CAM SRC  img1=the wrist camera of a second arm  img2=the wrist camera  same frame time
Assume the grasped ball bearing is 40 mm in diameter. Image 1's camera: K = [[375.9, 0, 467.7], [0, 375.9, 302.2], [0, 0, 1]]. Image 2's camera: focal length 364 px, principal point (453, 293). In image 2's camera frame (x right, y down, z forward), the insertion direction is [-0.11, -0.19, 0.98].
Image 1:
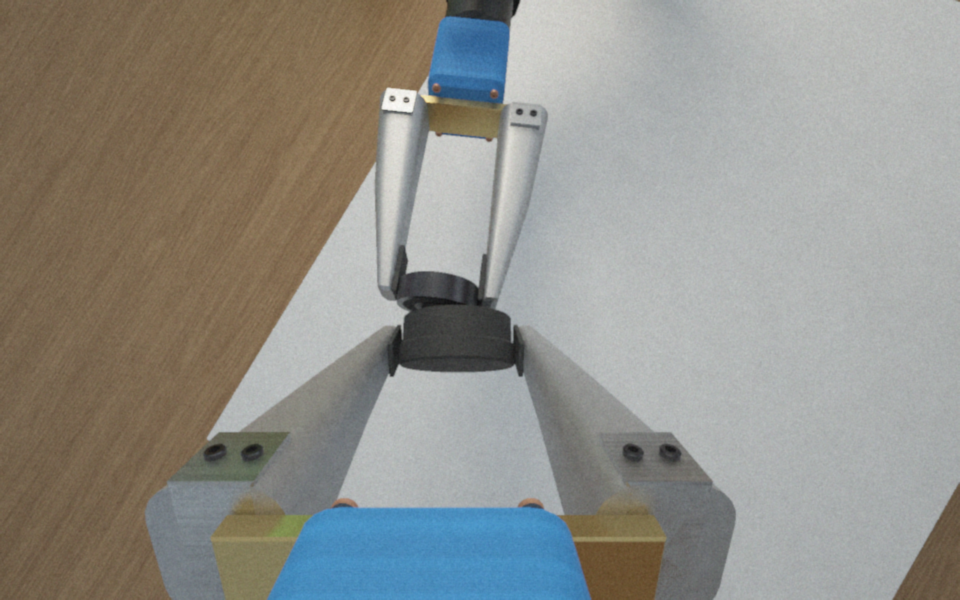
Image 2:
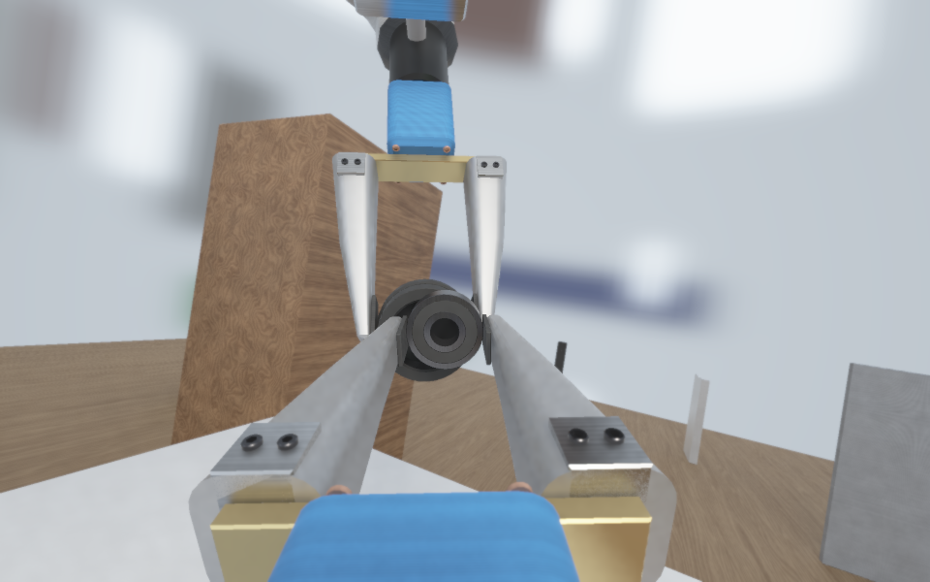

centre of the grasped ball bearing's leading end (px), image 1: (436, 308)
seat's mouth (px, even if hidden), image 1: (457, 319)
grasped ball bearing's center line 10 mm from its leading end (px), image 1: (439, 289)
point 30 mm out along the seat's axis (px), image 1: (457, 265)
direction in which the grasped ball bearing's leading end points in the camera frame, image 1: [-0.11, 0.95, -0.28]
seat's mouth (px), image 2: (426, 336)
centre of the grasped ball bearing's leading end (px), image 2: (445, 325)
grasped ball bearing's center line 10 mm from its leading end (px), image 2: (444, 331)
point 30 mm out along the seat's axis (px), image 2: (428, 355)
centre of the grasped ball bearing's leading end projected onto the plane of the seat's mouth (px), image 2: (444, 323)
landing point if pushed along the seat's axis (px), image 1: (436, 316)

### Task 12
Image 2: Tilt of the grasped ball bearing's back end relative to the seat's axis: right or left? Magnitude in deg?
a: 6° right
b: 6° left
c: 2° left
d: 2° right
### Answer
b

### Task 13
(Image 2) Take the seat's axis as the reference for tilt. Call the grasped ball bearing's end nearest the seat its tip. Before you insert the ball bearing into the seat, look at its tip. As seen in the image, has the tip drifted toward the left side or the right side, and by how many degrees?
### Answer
The right side, 6 degrees

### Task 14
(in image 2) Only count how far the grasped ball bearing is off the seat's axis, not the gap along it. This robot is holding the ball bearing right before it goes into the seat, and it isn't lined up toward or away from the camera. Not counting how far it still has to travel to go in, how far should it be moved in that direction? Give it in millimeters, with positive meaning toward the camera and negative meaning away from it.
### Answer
-4.8 mm

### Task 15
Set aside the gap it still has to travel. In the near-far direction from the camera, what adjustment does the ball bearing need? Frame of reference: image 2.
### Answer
Move it farther from the camera.

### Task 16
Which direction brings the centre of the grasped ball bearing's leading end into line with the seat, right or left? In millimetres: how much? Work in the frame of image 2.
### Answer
left, 11.4 mm

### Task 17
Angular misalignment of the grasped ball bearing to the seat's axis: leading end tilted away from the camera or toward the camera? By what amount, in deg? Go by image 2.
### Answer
away, 1°
